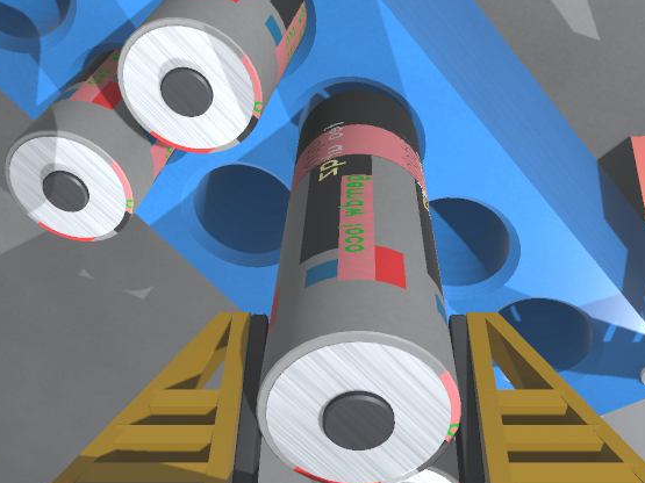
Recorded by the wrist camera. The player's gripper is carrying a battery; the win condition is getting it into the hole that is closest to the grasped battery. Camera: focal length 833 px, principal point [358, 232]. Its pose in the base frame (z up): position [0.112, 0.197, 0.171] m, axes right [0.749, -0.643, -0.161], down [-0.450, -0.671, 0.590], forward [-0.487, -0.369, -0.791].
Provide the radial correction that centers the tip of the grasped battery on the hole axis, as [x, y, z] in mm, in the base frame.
[-1.0, 0.4, 0.0]

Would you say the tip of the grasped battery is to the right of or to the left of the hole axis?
Right

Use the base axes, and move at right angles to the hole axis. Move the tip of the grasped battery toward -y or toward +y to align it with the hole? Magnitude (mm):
0.4 mm +y

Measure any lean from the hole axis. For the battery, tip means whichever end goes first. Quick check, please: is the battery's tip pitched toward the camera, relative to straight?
No

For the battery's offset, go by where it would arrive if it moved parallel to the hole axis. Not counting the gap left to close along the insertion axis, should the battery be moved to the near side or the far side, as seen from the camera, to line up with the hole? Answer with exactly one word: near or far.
far

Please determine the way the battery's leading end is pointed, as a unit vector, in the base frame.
[-0.21, 0.00, -0.98]
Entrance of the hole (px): [354, 141]
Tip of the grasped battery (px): [358, 146]
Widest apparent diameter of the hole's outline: 120 px
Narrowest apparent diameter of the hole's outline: 102 px
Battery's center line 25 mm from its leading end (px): [358, 212]
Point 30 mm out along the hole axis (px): [321, 242]
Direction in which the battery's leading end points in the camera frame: [0.00, -0.49, 0.87]
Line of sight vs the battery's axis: 23 deg
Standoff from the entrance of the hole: 2.1 mm
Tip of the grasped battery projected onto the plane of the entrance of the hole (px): [360, 140]
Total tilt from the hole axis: 12 deg
